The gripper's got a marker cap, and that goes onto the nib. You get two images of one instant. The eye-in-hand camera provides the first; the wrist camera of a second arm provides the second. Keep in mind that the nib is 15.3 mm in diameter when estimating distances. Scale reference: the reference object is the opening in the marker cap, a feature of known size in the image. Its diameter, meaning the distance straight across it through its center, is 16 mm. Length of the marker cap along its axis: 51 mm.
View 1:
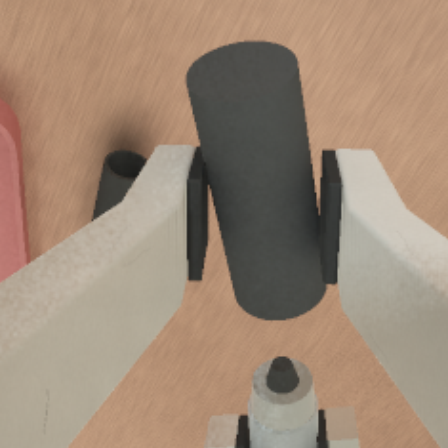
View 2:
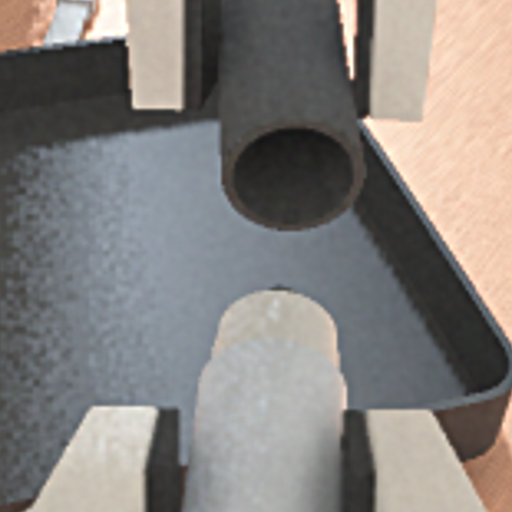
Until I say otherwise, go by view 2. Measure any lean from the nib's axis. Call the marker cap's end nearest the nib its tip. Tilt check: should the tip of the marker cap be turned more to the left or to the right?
left

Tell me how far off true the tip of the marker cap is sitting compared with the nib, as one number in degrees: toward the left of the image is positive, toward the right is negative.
-6°

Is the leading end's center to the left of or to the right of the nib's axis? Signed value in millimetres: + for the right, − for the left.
0

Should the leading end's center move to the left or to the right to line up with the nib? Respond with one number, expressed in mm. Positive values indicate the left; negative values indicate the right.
0
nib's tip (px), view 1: (281, 364)
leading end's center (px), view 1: (280, 286)
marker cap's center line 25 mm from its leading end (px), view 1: (263, 192)
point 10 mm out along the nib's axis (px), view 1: (281, 334)
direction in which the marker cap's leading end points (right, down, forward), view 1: [0.16, 0.78, 0.61]
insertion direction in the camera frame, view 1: [0.05, 0.78, 0.63]
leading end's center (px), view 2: (293, 176)
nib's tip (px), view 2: (280, 300)
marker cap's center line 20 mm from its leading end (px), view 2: (285, 93)
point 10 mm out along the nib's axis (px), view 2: (285, 247)
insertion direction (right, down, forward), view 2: [-0.07, 0.74, -0.67]
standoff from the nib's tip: 25 mm
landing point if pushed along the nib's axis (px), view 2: (282, 300)
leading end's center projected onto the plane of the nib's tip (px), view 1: (283, 363)
